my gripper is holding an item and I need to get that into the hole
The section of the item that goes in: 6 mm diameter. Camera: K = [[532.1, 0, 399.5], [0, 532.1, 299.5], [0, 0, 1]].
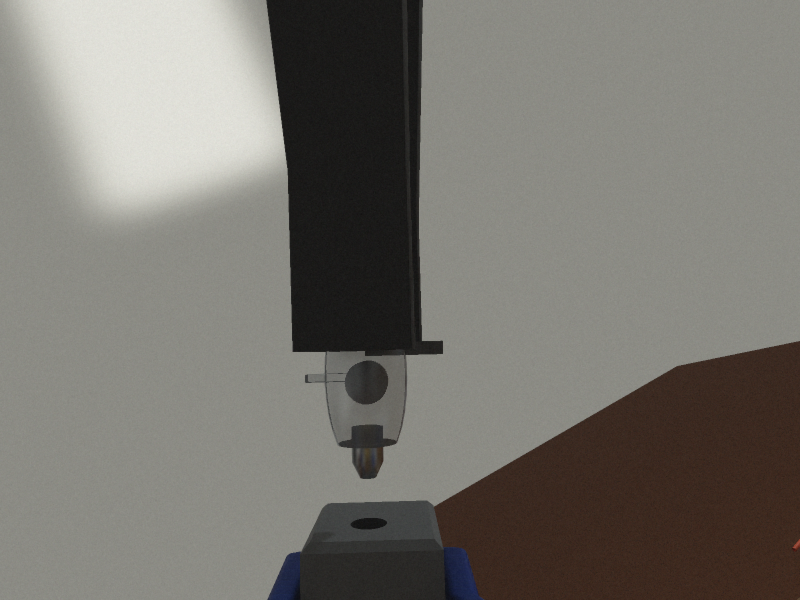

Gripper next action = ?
It's lined up and straight, so push it straight in.
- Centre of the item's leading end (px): (368, 477)
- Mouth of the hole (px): (368, 523)
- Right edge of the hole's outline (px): (387, 522)
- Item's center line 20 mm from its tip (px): (365, 369)
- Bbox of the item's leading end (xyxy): [359, 475, 376, 479]
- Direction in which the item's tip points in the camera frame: [0.03, 0.99, -0.10]
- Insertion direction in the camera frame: [0.03, 0.99, -0.10]
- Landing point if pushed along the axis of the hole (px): (369, 523)
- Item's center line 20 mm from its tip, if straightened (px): (365, 369)
